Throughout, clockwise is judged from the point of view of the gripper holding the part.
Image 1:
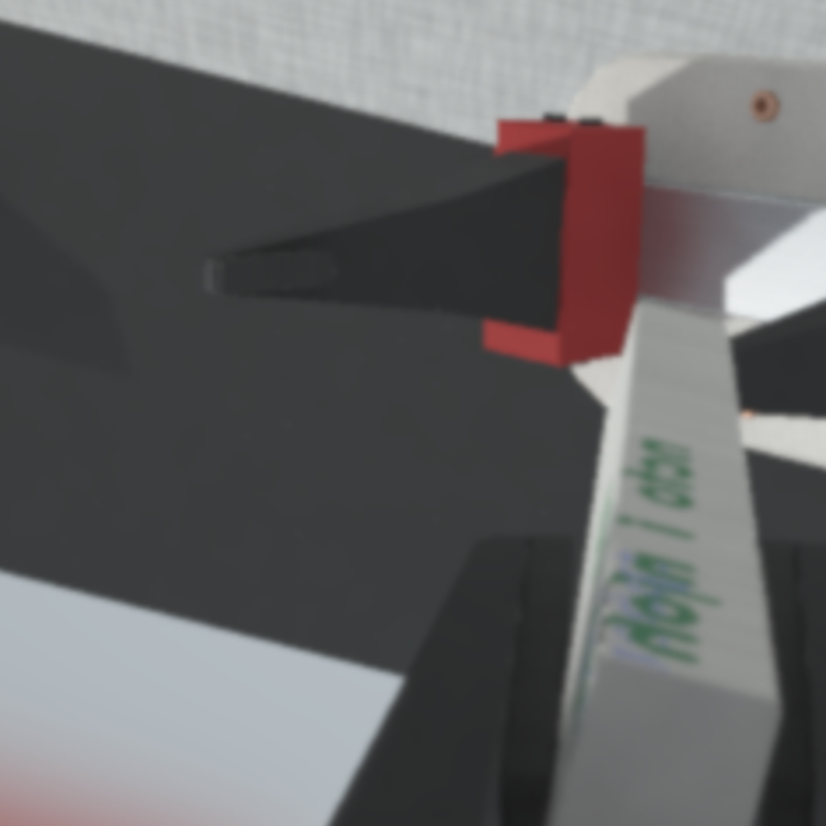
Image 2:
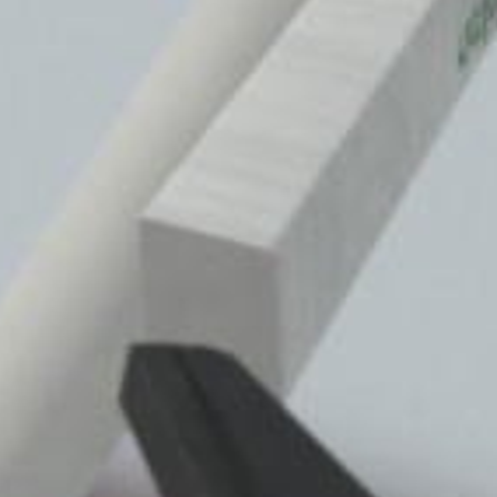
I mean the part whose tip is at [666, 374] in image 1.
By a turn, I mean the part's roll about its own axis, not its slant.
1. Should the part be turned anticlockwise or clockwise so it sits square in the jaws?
anticlockwise
